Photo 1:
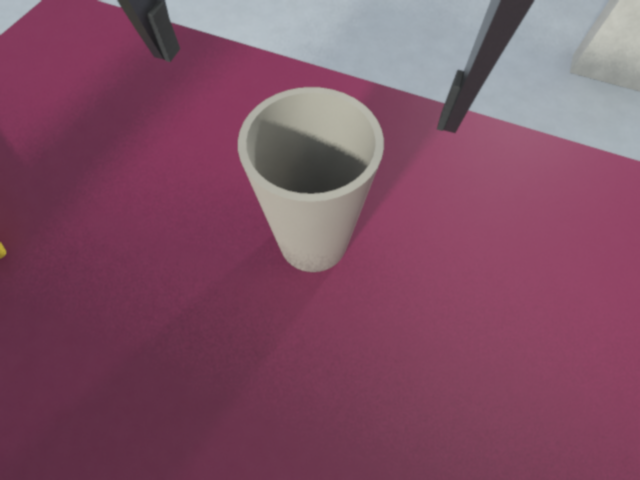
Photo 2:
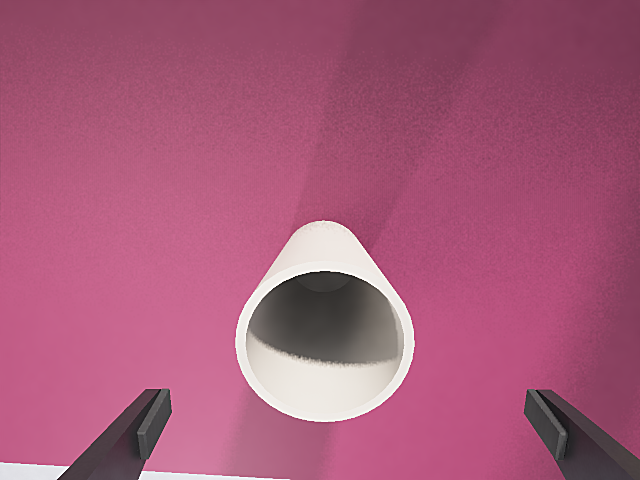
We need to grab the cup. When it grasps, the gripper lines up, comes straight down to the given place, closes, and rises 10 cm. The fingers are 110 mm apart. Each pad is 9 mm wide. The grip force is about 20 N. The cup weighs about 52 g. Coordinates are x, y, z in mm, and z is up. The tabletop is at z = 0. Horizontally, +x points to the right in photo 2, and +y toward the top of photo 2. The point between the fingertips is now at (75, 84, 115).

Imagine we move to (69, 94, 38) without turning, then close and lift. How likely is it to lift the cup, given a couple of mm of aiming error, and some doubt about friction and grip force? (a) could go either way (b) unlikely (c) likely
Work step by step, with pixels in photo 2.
Open fingertips: (208, 281) and (443, 281)
Their height above the table: 38 mm
Way in: clear.
The fingers overlap it by 58 mm from their tips.
Width at the pads: 55 mm
Once gripped, the pads press on it head-on.
Weight: about 52 g
Center of mass: (323, 291), 2 mm horizontally from the middle of where it's gripped
The pads can hold that.
Answer: c
